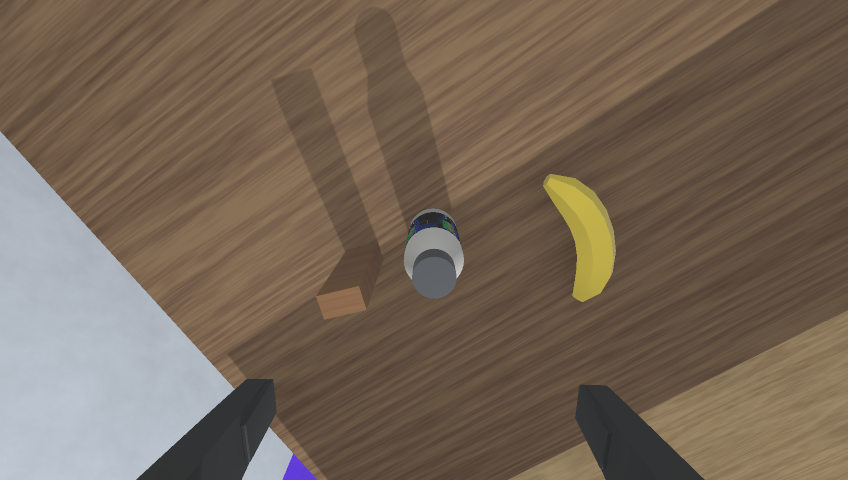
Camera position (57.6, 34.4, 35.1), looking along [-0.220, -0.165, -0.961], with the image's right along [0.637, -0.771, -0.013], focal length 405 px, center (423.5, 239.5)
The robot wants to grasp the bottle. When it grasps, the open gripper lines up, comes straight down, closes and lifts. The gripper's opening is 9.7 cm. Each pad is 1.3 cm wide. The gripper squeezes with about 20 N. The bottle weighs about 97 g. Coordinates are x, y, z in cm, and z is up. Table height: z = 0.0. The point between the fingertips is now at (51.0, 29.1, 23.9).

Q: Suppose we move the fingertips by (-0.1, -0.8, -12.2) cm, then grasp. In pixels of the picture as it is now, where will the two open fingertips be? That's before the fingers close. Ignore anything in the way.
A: (357, 276) and (515, 278)

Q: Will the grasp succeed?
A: No.

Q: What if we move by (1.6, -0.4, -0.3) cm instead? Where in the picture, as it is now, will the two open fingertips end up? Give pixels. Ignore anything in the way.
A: (317, 362) and (618, 367)

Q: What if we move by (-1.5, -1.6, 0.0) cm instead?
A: (290, 449) and (579, 455)
